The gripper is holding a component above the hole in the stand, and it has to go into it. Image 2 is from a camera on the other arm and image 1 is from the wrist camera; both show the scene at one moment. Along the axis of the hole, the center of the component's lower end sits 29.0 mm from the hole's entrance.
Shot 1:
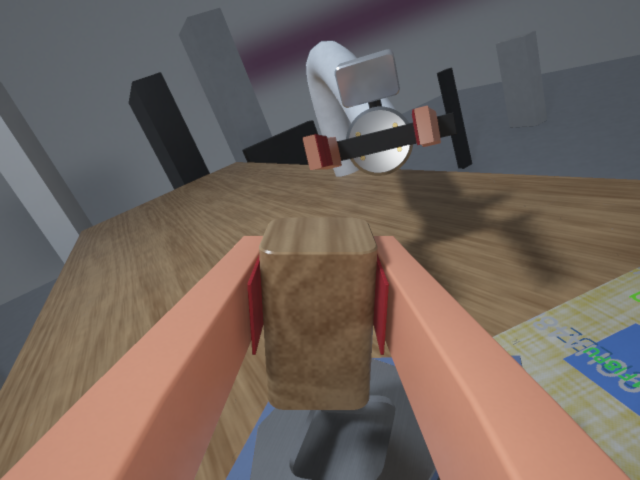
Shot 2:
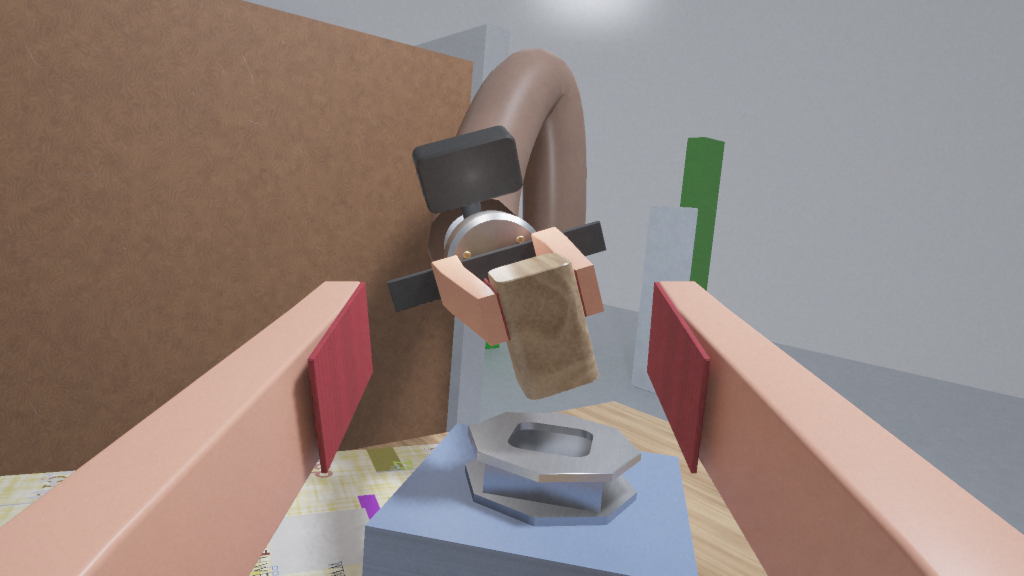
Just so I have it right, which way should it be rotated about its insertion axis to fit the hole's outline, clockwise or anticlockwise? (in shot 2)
Clockwise

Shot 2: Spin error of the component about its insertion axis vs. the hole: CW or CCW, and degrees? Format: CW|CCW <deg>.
CCW 21.7

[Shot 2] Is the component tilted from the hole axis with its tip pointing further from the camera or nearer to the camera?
further

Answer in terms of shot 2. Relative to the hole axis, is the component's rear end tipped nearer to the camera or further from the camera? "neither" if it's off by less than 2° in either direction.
nearer

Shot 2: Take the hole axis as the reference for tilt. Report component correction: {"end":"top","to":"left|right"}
{"end":"top","to":"right"}

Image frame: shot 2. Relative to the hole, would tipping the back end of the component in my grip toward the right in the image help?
Yes

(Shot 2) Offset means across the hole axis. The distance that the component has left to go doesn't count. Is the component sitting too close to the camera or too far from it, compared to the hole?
Too close
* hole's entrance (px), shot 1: [343, 434]
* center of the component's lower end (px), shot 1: [318, 375]
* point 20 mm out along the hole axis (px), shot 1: [325, 396]
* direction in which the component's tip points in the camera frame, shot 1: [0.00, 0.94, 0.34]
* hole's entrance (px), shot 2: [551, 438]
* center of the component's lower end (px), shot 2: [556, 378]
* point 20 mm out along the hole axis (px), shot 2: [555, 396]
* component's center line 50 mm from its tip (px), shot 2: [530, 275]
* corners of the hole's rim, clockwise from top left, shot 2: [519, 420], [594, 431], [588, 459], [504, 446]
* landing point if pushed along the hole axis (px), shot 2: [551, 439]
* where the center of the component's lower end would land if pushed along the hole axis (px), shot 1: [344, 430]
